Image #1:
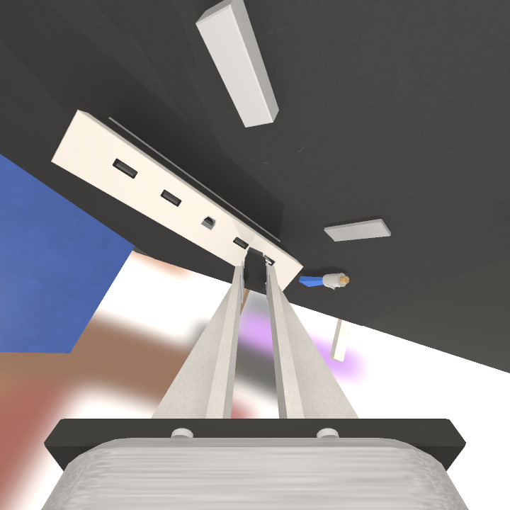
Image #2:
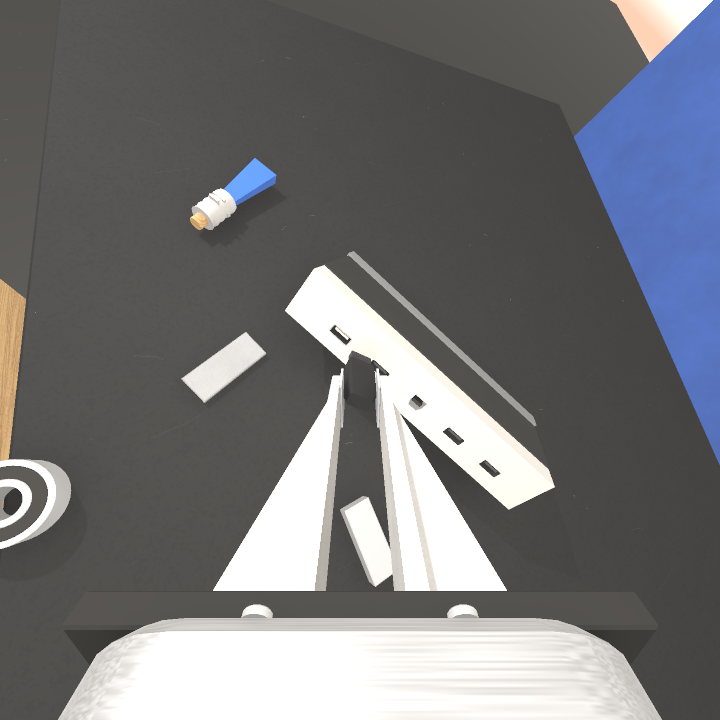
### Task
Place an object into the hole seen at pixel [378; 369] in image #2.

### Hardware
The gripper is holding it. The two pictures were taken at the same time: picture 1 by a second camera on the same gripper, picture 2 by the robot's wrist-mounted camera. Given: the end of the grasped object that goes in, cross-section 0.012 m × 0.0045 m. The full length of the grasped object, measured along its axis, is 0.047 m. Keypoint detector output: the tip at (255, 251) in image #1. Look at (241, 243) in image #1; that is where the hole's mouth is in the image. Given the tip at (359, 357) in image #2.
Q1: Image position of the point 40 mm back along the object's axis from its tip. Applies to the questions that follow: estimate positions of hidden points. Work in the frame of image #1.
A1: (255, 277)
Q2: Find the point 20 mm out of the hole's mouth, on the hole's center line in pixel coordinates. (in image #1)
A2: (247, 253)
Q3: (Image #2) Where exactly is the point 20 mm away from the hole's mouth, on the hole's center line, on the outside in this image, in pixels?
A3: (370, 385)
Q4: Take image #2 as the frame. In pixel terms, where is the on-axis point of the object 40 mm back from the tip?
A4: (359, 394)
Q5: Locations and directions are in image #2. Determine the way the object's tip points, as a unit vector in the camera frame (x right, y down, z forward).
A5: [0.00, -0.43, 0.90]
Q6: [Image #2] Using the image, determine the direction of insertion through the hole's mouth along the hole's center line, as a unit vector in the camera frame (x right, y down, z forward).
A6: [0.28, -0.39, 0.88]
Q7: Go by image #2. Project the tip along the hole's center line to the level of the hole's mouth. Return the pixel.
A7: (361, 355)
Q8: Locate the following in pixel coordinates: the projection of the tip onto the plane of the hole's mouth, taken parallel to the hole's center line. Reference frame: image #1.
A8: (254, 250)
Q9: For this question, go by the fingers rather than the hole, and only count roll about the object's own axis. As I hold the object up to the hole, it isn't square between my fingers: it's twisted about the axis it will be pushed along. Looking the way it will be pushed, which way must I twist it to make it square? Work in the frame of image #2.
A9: Counterclockwise
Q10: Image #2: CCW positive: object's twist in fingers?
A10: -26°
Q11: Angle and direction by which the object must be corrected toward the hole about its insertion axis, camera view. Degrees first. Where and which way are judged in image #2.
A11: 13° clockwise
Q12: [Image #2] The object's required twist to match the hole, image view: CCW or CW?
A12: CW
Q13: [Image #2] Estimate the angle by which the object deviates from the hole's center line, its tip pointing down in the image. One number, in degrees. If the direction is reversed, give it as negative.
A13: -1
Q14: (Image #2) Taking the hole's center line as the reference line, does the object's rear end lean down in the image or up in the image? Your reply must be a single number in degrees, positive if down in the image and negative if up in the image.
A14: 1
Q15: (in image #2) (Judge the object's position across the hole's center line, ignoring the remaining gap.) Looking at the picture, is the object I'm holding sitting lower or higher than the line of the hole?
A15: higher
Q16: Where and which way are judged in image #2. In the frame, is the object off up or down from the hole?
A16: up
